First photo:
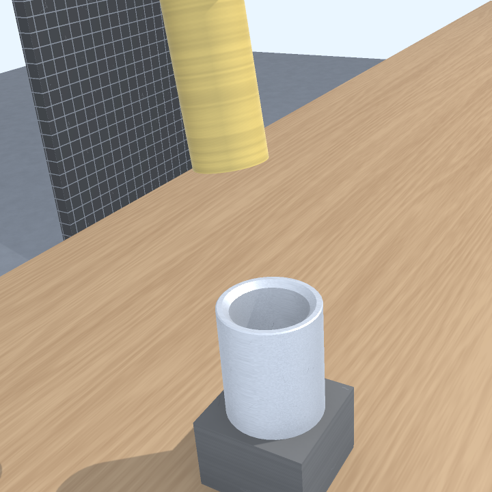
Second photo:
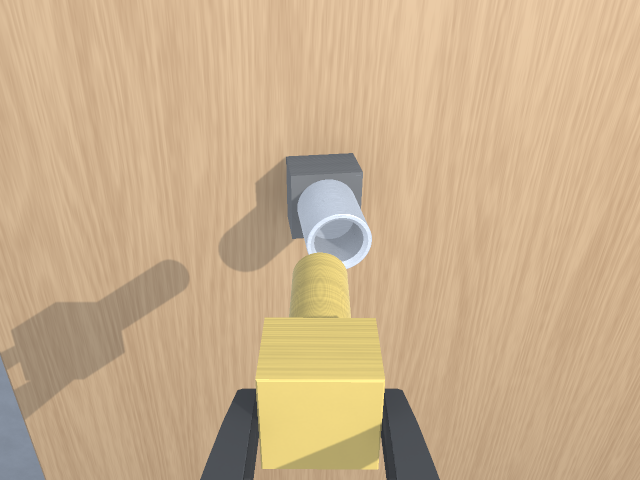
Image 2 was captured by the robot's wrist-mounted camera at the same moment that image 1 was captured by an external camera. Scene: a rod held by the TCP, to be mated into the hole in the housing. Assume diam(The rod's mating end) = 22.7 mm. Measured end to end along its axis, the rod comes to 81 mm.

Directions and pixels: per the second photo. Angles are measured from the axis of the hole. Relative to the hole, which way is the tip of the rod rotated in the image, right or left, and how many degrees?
Right, 7 degrees
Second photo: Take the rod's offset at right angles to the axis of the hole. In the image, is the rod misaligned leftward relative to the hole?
Yes
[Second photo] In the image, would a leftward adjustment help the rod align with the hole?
No
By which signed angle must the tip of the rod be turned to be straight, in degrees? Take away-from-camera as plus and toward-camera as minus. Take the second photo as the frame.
-6°
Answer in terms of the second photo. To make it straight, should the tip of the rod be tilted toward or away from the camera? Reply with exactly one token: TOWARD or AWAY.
TOWARD
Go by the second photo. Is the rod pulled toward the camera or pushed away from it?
pulled
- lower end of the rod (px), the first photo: [230, 162]
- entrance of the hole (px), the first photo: [268, 303]
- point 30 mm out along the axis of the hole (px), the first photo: [263, 211]
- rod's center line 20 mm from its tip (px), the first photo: [218, 94]
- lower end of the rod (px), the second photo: [320, 276]
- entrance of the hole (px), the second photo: [339, 243]
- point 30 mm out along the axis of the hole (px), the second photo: [351, 279]
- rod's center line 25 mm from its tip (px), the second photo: [320, 311]
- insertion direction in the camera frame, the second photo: [-0.15, -0.52, 0.84]
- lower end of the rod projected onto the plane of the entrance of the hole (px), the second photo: [307, 229]
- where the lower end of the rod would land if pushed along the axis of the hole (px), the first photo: [240, 277]
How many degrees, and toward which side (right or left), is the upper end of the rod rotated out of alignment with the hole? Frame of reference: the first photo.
5° to the left
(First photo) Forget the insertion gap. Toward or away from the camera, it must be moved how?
Toward the camera
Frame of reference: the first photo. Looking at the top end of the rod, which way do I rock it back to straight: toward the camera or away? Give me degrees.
Toward the camera, 8°
